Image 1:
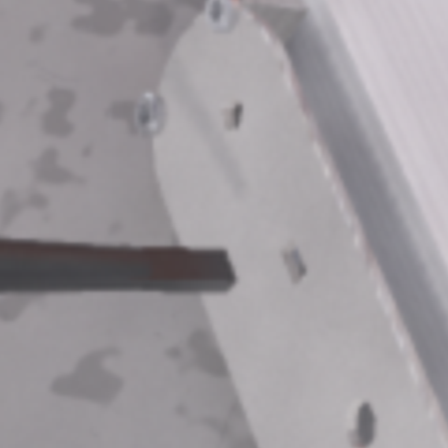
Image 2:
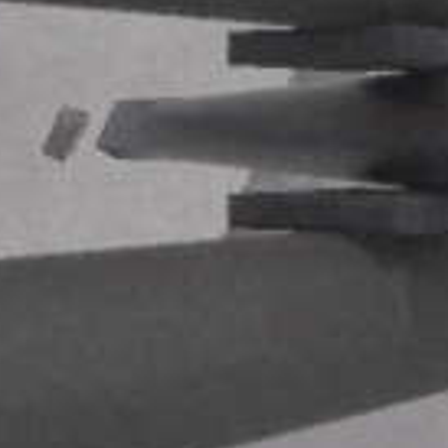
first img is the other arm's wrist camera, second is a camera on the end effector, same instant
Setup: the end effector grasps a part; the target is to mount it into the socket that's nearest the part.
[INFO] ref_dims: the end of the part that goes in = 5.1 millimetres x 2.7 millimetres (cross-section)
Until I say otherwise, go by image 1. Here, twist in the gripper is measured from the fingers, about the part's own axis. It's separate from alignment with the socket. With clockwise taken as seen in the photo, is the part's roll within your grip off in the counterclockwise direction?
No

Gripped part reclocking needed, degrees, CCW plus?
+26°

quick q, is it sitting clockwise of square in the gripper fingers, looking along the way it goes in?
yes

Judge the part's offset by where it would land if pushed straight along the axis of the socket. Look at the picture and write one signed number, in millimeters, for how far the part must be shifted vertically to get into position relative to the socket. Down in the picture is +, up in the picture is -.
-1.3 mm

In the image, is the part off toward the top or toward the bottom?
Bottom
